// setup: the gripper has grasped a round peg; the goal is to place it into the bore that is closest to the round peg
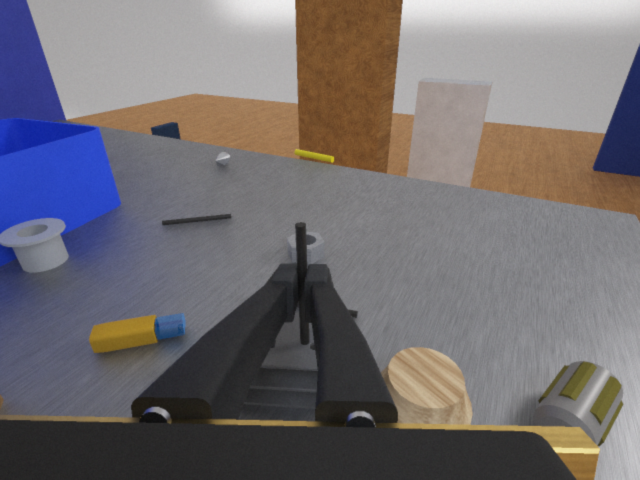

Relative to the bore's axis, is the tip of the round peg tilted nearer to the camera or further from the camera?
nearer

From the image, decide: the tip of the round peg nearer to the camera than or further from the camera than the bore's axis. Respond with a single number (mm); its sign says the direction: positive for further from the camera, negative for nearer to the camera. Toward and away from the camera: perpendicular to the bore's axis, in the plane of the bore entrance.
1.5

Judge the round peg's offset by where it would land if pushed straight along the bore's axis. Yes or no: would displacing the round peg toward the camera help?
Yes
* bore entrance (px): (314, 345)
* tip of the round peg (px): (305, 341)
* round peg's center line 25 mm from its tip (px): (303, 298)
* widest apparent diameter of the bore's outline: 10 px
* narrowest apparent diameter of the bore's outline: 7 px
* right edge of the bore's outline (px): (319, 345)
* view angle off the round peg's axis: 47 degrees
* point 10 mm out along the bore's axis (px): (314, 329)
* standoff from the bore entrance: 1.3 mm
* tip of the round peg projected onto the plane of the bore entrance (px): (305, 343)
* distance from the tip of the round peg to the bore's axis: 4.6 mm
